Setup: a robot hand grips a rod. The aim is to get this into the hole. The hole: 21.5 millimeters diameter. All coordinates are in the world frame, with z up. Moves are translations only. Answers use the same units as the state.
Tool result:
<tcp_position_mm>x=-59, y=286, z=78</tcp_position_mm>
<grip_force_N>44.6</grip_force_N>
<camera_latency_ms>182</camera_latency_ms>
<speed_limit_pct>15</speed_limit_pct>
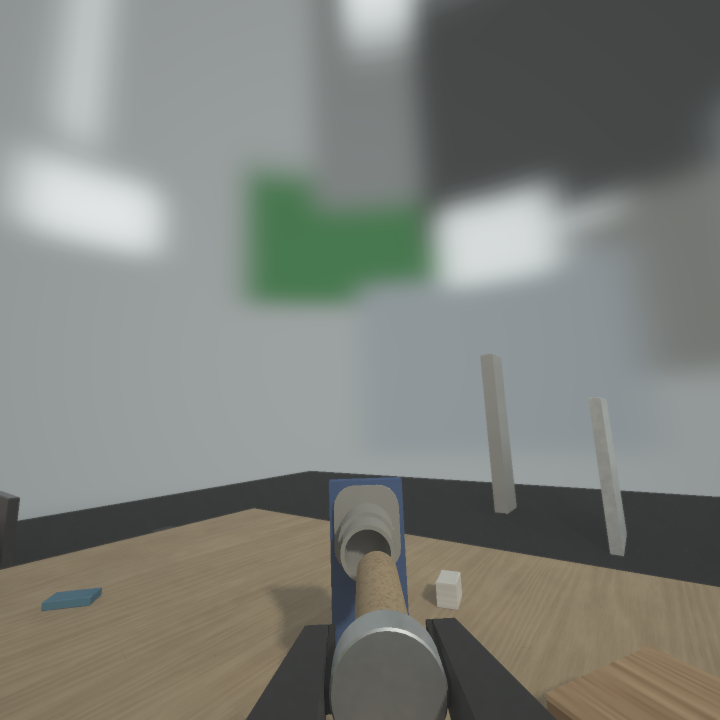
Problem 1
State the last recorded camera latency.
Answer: 182 ms
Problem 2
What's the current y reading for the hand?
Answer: 286
